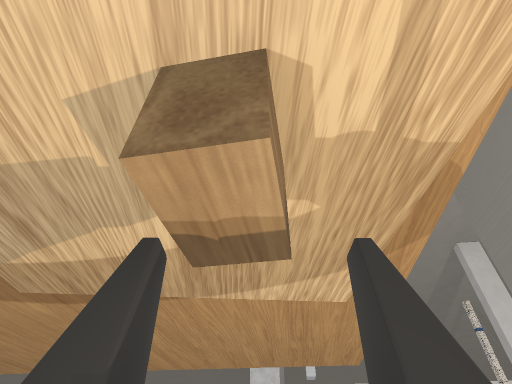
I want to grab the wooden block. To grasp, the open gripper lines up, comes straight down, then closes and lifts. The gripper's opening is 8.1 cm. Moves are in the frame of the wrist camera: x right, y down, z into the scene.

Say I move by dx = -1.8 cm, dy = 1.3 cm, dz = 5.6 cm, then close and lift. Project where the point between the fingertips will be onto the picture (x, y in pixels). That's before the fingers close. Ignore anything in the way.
[228, 251]

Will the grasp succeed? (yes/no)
no
